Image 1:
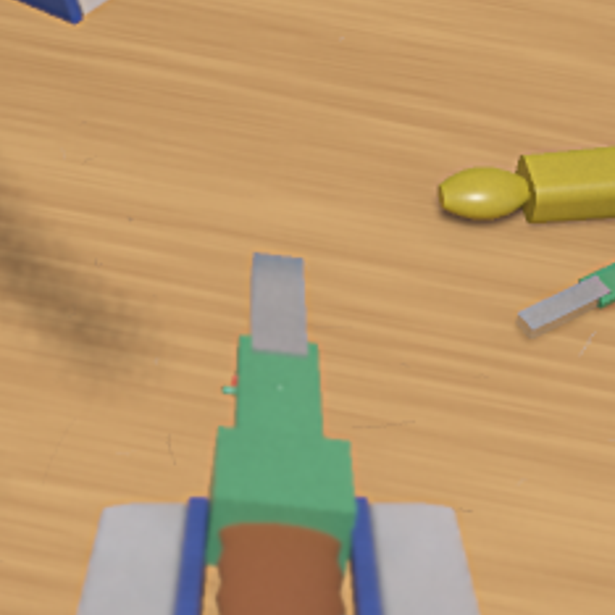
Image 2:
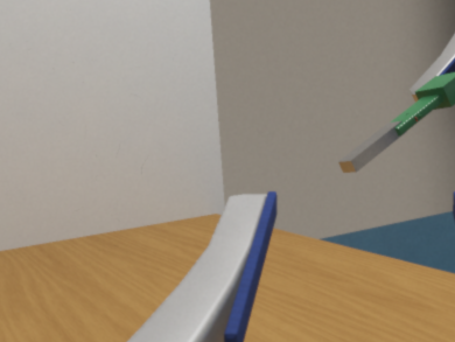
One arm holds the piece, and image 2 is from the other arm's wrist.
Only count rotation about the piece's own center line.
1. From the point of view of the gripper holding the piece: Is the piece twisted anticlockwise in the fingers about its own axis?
No

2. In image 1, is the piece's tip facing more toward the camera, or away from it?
Away

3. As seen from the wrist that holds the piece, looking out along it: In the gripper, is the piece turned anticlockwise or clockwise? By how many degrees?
8° clockwise
